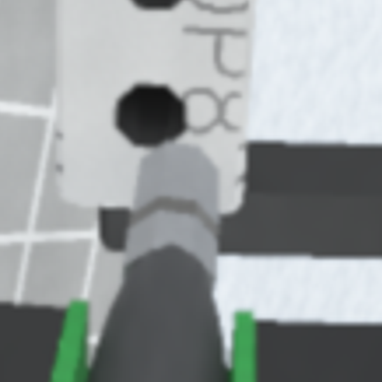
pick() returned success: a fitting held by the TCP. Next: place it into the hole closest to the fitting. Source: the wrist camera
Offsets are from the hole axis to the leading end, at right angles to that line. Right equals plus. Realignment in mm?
-4.1 mm
